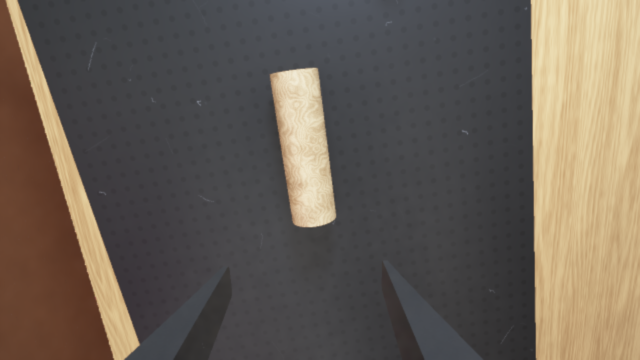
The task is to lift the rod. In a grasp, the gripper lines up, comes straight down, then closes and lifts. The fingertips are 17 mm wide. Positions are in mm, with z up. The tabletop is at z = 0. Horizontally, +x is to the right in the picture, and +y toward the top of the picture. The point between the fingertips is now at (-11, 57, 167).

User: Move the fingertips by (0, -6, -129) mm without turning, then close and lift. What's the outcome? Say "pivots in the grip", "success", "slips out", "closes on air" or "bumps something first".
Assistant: slips out

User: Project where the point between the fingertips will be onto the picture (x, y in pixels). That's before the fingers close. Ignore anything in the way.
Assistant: (310, 207)

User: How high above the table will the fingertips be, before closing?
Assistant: 38 mm

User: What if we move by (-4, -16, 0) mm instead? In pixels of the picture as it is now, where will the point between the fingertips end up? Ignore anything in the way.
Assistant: (299, 303)

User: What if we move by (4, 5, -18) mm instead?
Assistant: (314, 252)
